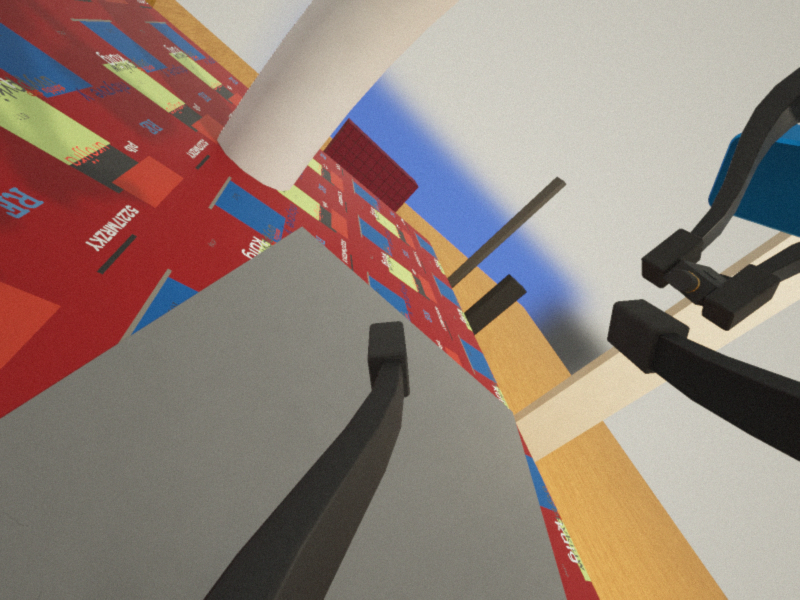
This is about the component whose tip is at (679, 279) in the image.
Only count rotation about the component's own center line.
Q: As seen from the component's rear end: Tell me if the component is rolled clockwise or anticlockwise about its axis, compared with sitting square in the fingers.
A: anticlockwise
